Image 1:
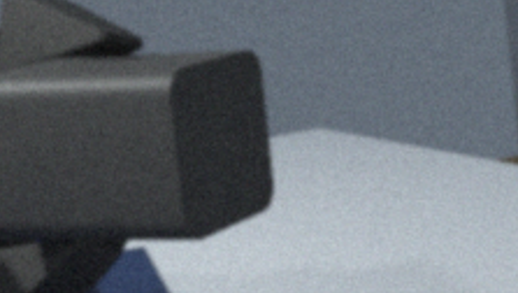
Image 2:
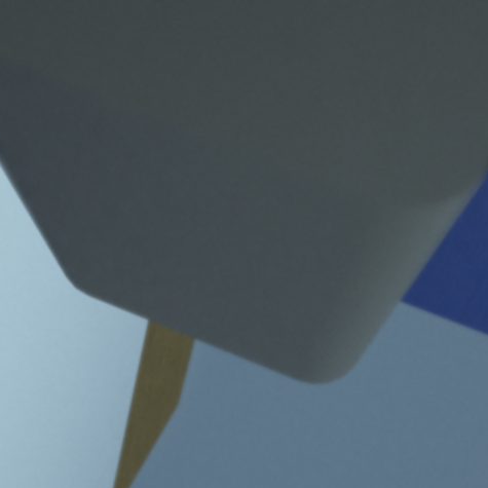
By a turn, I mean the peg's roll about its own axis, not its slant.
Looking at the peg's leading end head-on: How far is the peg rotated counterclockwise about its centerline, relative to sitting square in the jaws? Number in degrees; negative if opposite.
+21.8
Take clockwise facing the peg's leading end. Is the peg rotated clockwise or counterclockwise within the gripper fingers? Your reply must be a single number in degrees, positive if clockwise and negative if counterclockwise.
-21.8
